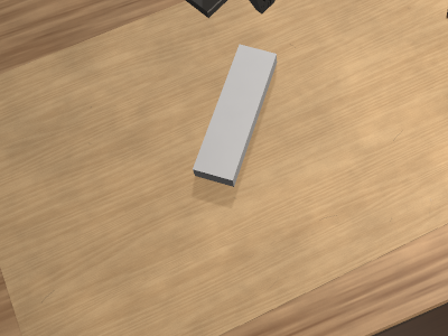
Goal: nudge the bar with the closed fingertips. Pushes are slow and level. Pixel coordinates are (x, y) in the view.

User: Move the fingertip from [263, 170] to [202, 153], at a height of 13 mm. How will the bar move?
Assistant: It slides, and turns clockwise by about 25° (seen from above).
